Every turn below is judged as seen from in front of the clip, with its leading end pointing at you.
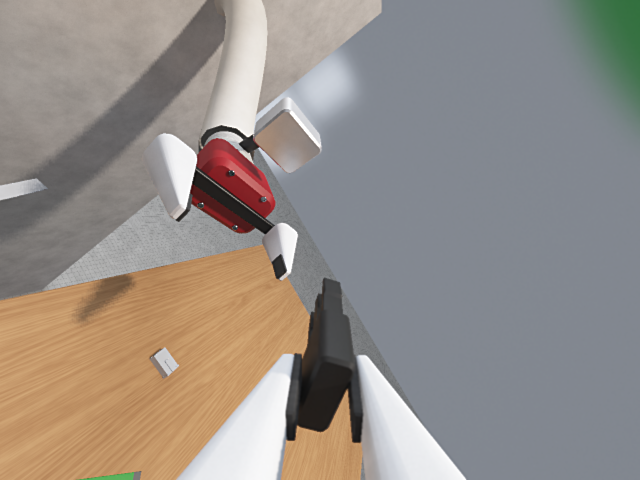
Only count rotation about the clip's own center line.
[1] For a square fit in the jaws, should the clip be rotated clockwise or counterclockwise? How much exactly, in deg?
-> clockwise, 18°

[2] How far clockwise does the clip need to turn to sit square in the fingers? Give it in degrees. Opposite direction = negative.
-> 18
